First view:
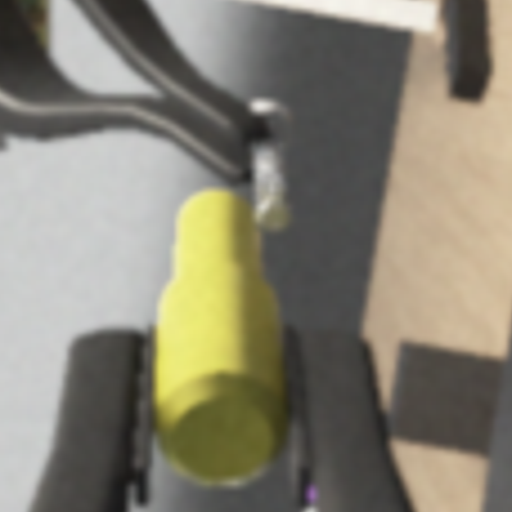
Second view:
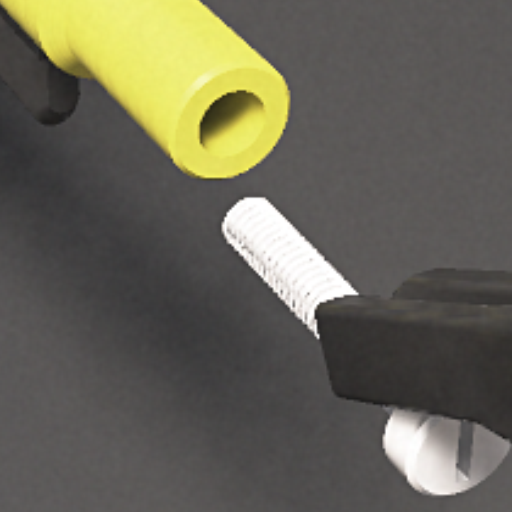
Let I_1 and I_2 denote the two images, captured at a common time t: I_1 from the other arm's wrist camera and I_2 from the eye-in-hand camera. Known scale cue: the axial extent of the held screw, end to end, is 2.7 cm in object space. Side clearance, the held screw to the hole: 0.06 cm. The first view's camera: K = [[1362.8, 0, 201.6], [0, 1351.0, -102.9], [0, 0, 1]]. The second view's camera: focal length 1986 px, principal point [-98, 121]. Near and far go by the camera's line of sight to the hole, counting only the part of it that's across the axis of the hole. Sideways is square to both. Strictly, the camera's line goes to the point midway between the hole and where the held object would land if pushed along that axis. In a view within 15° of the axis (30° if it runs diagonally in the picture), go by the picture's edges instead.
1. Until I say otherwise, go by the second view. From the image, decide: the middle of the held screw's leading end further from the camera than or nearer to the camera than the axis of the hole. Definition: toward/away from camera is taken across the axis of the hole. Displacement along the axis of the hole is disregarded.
further
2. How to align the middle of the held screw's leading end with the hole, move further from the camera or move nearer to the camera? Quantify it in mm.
nearer, 5.4 mm
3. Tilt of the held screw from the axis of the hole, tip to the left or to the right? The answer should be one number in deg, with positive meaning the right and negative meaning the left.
0
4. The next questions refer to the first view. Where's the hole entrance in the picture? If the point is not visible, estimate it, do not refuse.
[219, 225]
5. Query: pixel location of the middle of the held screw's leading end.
[274, 217]
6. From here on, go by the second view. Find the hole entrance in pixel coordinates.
[232, 123]
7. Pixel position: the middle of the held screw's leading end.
[246, 219]
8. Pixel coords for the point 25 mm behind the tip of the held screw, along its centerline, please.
[448, 431]
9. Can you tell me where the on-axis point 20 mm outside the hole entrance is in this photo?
[388, 276]
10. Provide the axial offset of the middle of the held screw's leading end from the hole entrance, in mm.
2.3 mm
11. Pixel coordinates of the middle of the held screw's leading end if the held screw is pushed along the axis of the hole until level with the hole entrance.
[231, 203]
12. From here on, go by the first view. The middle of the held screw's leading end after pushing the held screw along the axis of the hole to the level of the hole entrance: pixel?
[275, 226]
